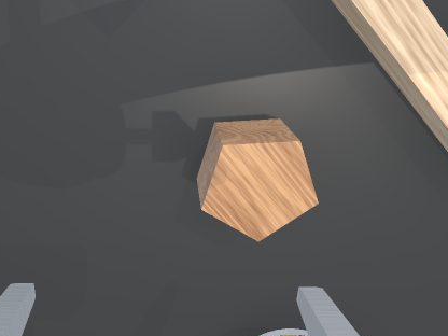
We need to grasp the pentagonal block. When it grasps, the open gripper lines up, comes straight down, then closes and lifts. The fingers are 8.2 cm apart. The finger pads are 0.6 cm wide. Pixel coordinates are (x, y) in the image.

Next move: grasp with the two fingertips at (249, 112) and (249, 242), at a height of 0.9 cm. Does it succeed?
Yes
